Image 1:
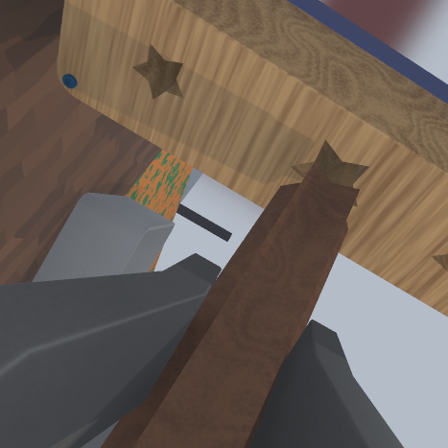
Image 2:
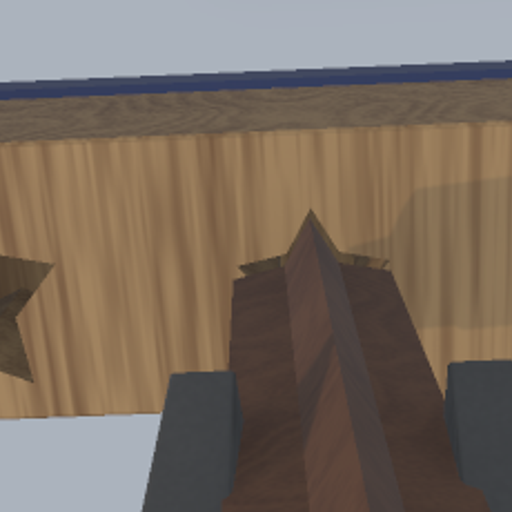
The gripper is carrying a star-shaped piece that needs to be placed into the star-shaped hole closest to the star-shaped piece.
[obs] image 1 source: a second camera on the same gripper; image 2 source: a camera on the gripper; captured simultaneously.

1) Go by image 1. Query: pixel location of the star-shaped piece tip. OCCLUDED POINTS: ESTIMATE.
(321,197)
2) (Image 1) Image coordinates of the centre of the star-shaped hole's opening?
(330,178)
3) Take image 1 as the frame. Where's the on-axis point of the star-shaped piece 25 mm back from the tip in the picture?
(292,251)
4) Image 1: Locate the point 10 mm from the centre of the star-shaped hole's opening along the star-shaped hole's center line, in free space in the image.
(322,196)
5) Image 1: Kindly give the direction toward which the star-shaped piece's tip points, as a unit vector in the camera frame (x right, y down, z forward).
[0.33, -0.60, 0.73]
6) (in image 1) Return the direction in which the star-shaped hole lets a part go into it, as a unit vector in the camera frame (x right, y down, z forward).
[0.27, -0.62, 0.73]
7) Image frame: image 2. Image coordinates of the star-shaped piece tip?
(313,297)
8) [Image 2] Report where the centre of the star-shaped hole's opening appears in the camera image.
(314,287)
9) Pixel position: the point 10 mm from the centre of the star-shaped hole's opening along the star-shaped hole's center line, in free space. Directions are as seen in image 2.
(314,308)
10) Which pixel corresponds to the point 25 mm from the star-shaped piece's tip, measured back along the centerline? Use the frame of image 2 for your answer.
(322,355)
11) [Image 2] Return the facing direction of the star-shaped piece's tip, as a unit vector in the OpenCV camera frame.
[-0.07, -0.43, 0.90]
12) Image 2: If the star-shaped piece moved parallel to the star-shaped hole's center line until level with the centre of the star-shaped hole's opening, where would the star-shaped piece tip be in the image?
(313,280)
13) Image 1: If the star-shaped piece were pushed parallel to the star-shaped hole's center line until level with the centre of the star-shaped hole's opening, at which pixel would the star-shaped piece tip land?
(328,180)
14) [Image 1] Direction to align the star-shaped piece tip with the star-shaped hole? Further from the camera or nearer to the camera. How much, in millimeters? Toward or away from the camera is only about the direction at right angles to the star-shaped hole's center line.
1.1 mm nearer
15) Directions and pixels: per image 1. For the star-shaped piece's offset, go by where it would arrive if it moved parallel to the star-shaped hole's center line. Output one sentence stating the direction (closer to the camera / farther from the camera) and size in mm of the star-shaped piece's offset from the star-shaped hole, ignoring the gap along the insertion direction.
The star-shaped piece is 1.1 mm farther from the camera.
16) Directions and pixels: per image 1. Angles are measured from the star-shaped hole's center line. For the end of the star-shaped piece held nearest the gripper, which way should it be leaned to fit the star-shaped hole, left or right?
right
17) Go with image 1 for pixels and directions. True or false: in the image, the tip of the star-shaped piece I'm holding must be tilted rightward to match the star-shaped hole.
False
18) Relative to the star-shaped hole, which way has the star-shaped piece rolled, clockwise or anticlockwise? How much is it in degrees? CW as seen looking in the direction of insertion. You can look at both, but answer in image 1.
0 degrees
